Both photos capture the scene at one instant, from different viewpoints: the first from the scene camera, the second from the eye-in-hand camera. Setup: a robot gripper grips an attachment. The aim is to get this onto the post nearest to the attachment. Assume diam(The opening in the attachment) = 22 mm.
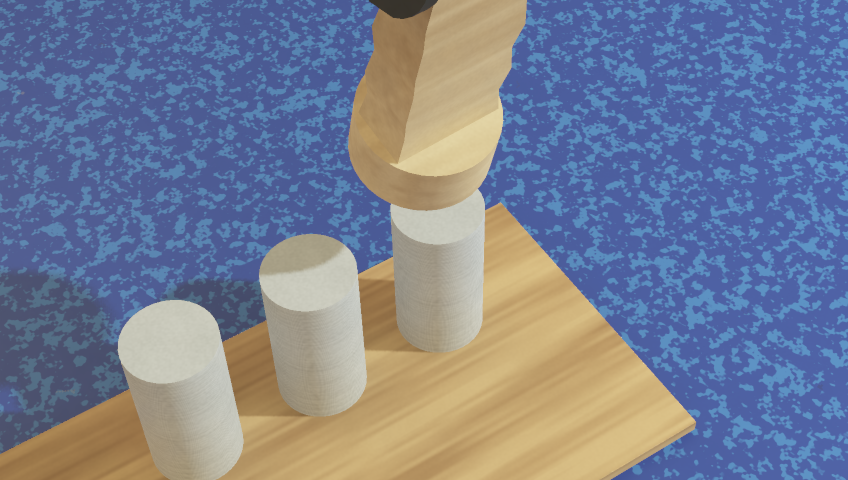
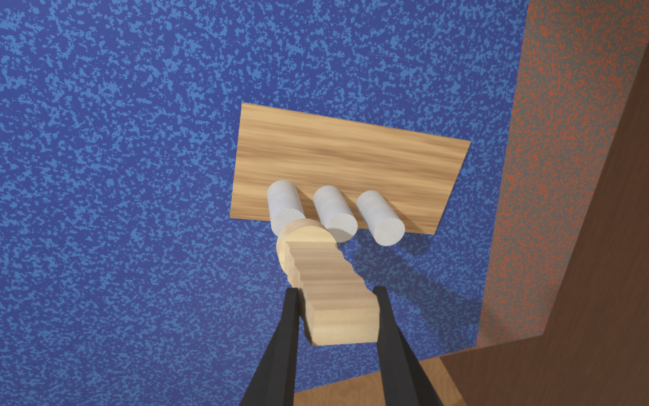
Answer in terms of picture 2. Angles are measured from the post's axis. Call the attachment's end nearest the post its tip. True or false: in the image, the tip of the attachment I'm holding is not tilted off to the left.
False
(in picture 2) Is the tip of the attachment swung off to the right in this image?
No.
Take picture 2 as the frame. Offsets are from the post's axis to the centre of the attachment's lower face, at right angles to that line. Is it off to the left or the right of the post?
right
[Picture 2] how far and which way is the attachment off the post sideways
6 mm right
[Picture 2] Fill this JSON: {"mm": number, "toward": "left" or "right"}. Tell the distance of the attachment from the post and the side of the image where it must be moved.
{"mm": 6, "toward": "left"}
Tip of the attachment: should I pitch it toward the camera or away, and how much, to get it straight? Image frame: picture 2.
Toward, 13.7°
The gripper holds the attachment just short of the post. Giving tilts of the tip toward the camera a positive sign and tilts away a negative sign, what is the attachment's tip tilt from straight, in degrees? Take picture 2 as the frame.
-13.7°
